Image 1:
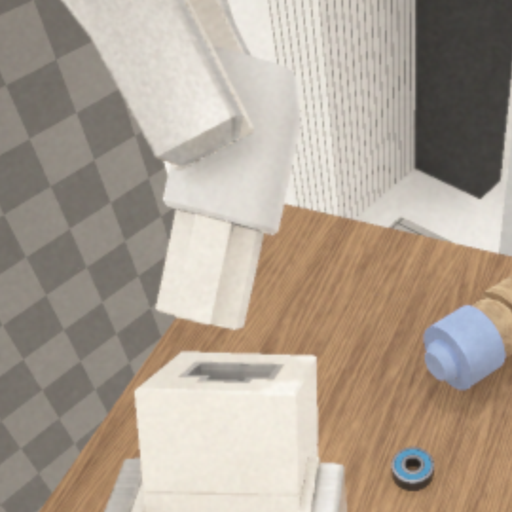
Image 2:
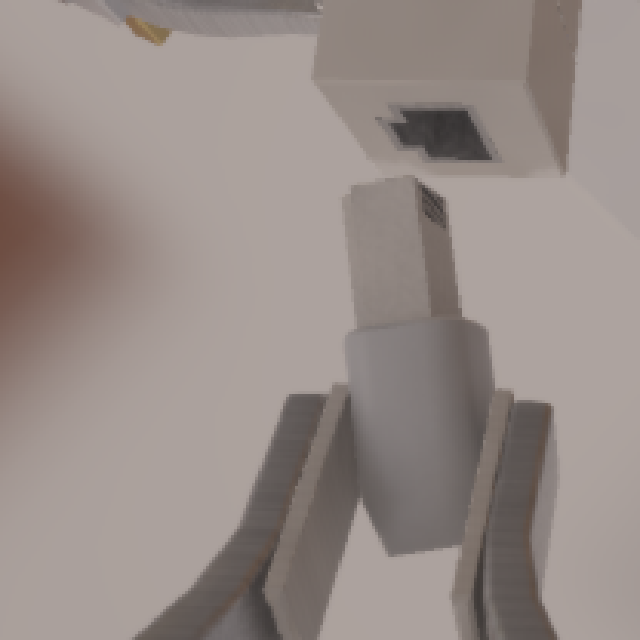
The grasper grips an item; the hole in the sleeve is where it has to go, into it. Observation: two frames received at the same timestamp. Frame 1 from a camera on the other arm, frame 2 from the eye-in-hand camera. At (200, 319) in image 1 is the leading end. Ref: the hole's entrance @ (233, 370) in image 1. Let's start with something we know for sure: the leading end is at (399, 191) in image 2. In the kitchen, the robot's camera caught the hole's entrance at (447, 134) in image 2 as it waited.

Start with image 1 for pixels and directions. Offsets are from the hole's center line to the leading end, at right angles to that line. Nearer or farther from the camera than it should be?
nearer
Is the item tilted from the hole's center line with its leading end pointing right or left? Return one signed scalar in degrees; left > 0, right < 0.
+14
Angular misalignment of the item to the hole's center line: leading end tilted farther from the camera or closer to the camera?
Closer
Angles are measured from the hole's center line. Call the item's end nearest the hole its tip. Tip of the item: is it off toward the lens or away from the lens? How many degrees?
Toward the lens, 7°
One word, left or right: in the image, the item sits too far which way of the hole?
left
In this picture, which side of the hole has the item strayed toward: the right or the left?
It has strayed toward the left.
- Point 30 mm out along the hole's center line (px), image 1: (223, 171)
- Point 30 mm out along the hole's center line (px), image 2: (415, 395)
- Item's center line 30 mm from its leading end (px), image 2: (435, 472)
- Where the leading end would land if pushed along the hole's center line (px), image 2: (409, 118)
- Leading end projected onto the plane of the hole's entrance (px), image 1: (204, 375)
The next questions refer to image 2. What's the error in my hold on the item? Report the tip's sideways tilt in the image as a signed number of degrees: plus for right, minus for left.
-14°
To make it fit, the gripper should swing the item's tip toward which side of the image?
Right
